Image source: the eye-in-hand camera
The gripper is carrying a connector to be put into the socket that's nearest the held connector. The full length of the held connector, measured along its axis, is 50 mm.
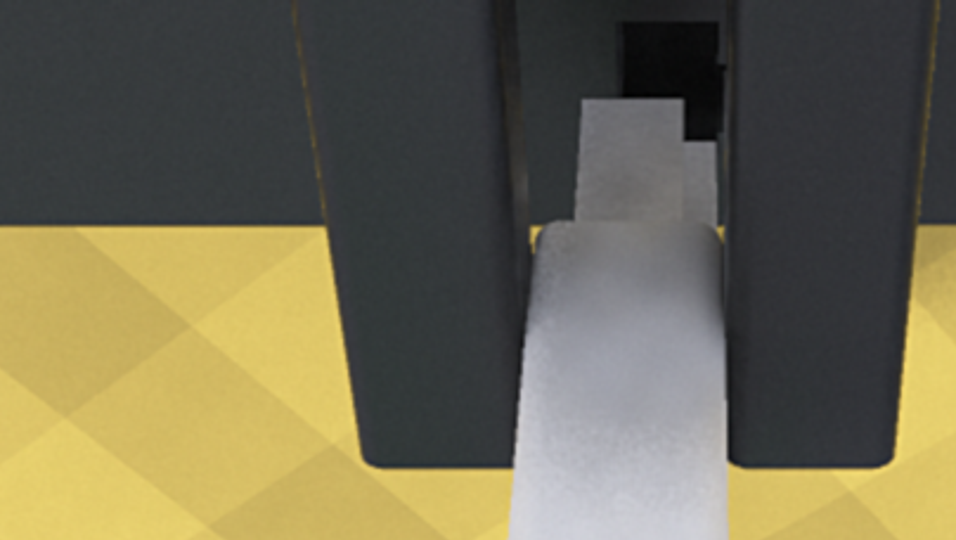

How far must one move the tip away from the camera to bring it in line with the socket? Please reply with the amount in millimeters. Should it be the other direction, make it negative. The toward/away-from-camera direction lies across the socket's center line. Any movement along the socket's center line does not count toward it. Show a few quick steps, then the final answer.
Tip at (634, 172), socket at (667, 98)
Gap along the axis ≈ 8.2 mm
Pushed straight in, it lands at (636, 106)
Its miss has a component of 8.0 px farther from the camera
Scale that way ≈ 12.43 px/mm
Offset = 8.0 / 12.43 = 0.6 mm
Answer: -0.6
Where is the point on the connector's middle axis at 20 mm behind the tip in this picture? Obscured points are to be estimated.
(628, 357)
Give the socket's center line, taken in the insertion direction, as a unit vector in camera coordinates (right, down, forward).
[0.00, -0.72, 0.69]
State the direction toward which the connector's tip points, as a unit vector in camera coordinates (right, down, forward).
[0.00, -0.73, 0.69]
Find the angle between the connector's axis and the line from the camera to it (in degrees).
34
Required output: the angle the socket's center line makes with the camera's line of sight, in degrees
32
